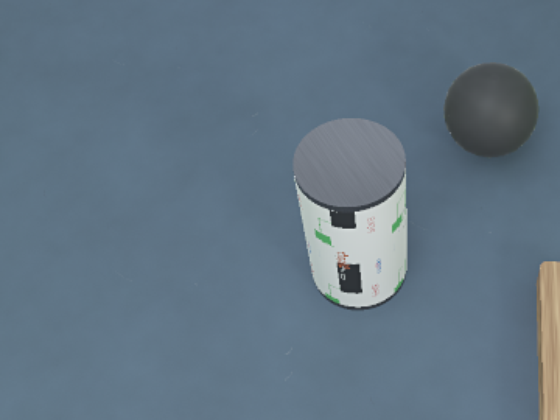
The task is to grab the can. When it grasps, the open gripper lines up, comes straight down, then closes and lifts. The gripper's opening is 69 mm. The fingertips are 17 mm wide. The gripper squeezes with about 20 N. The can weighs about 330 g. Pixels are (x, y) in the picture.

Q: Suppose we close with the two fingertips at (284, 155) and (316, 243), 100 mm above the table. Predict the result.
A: It slips out as the fingers close.
